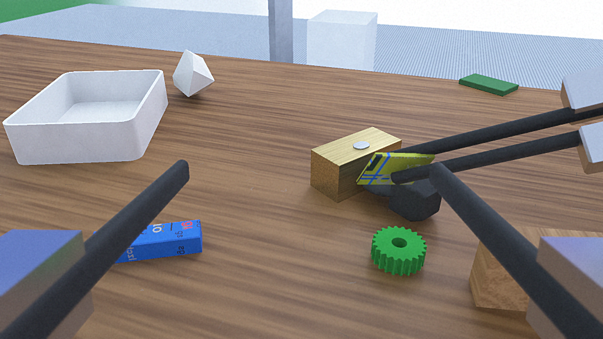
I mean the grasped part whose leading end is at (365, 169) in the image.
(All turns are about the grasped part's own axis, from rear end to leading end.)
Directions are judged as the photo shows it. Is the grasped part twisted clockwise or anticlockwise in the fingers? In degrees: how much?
16 degrees anticlockwise
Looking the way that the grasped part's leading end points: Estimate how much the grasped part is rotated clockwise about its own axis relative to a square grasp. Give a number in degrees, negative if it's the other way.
16
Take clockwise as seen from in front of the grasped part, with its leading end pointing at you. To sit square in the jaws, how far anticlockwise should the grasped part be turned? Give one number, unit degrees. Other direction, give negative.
-16
